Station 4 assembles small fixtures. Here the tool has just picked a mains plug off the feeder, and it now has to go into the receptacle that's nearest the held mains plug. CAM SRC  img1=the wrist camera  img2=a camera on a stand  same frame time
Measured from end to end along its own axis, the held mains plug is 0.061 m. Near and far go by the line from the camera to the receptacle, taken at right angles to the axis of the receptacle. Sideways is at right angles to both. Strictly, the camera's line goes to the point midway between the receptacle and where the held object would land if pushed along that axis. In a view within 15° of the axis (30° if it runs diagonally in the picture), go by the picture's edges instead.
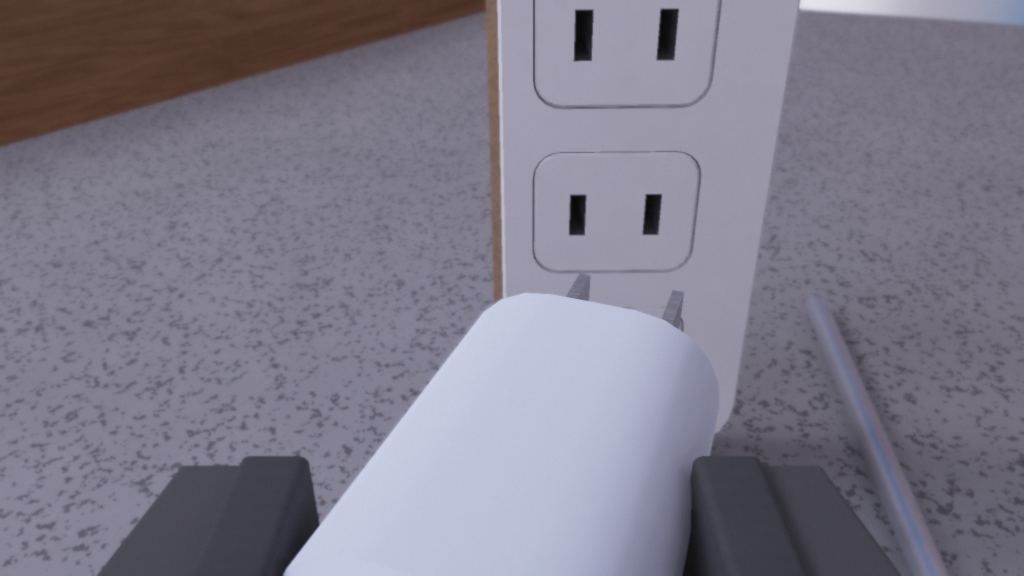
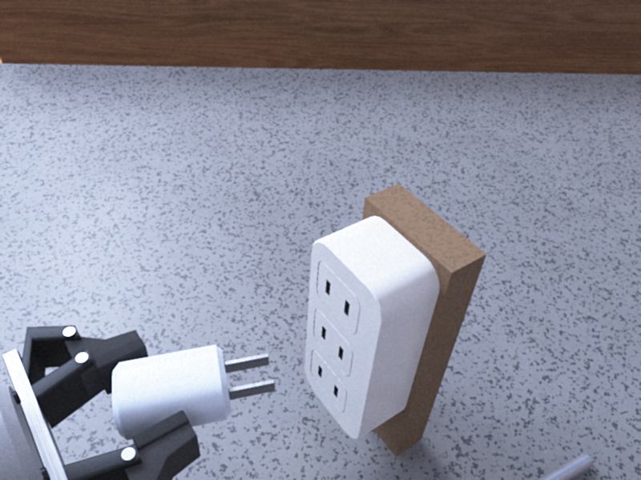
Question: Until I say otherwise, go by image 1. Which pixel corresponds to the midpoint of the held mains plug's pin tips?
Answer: [629, 301]

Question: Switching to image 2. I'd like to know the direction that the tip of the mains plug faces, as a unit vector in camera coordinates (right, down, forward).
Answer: [0.97, -0.15, 0.20]

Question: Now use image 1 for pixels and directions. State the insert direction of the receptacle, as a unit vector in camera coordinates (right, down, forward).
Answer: [0.00, -0.49, 0.87]

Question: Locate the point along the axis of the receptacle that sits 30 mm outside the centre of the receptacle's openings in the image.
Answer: [639, 304]

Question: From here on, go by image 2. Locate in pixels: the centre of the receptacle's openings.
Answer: [332, 342]

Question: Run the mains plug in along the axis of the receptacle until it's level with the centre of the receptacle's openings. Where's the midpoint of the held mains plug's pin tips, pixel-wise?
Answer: [330, 340]

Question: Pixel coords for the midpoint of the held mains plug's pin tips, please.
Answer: [272, 371]

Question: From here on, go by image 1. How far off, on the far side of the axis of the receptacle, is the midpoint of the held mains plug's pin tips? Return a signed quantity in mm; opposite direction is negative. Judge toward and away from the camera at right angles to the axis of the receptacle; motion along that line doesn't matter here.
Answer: -0.6

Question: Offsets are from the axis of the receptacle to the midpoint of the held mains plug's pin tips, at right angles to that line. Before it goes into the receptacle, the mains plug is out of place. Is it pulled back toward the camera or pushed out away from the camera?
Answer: Pulled back

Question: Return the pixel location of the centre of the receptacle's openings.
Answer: [614, 215]

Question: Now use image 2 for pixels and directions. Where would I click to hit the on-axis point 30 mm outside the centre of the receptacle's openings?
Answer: [272, 375]

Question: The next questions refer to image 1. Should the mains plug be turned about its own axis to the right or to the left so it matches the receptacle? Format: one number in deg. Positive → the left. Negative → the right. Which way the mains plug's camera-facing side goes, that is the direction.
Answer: 1

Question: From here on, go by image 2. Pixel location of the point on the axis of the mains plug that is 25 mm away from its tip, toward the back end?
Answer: [210, 383]

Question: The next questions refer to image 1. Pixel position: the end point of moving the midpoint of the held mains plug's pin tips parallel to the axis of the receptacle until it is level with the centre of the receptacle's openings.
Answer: [607, 213]

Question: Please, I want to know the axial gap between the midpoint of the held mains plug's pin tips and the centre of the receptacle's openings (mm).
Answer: 29.6

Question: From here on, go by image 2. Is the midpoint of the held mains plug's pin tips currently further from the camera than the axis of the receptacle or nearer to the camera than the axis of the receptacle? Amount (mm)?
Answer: 0.4 mm further
